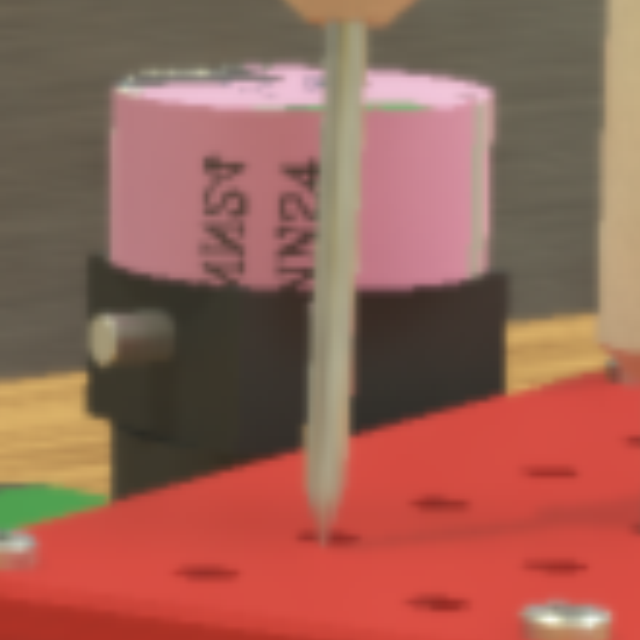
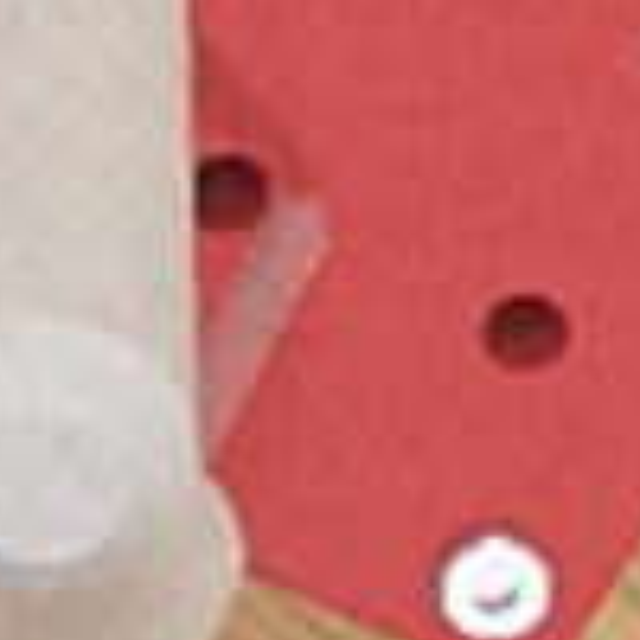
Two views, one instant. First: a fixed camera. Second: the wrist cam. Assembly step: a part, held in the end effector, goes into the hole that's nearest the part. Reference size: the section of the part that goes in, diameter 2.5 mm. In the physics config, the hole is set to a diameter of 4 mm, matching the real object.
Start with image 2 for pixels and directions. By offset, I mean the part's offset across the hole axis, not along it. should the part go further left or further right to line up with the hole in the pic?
further left
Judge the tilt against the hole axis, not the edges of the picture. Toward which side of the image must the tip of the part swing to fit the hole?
Left
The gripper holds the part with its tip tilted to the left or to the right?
The tip is tilted to the right.
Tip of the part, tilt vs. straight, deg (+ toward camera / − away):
-2°
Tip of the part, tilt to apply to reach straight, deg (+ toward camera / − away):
2°
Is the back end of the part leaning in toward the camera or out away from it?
toward
